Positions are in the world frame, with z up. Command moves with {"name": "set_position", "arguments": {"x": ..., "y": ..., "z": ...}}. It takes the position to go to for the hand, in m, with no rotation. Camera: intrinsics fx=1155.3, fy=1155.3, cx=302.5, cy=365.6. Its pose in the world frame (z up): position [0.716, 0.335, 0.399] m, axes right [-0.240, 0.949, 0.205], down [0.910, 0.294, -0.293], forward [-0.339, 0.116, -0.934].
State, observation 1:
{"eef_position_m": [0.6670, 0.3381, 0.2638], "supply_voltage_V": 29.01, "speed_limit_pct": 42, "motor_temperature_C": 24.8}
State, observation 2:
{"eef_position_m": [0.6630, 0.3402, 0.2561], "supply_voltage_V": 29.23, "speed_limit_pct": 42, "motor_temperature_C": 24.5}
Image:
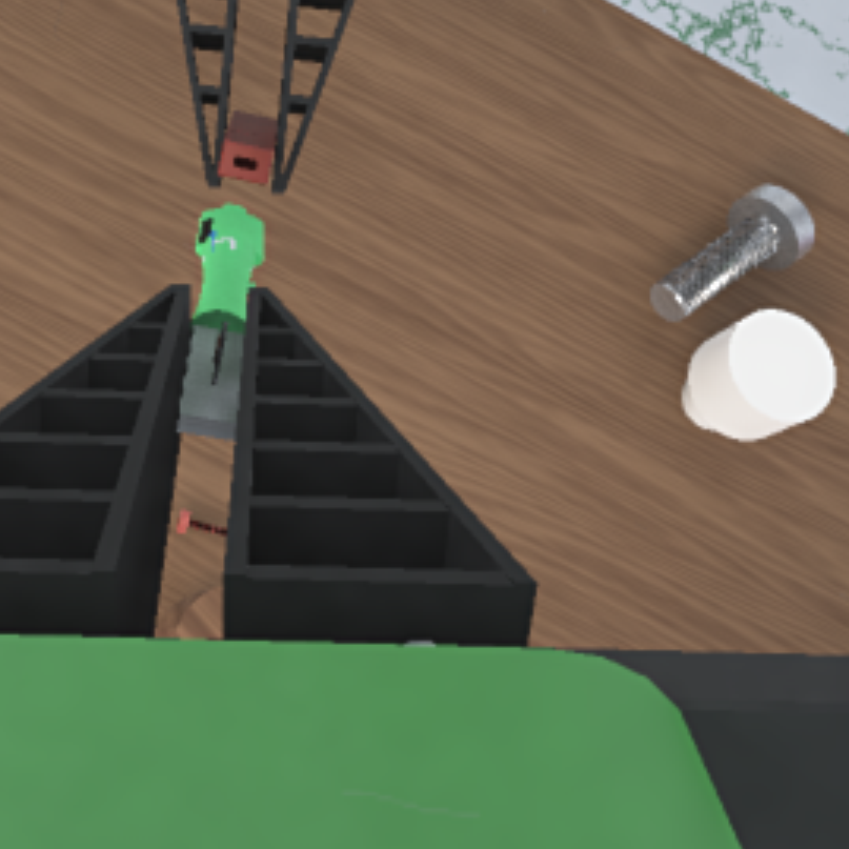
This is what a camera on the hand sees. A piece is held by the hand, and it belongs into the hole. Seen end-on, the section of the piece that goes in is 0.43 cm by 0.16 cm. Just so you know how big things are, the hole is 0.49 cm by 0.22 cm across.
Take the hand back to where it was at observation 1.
{"name": "set_position", "arguments": {"x": 0.6670, "y": 0.3381, "z": 0.2638}}
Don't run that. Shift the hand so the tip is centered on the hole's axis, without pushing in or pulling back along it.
{"name": "set_position", "arguments": {"x": 0.6612, "y": 0.3400, "z": 0.2579}}
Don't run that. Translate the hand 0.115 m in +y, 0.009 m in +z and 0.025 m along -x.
{"name": "set_position", "arguments": {"x": 0.6380, "y": 0.4552, "z": 0.2651}}
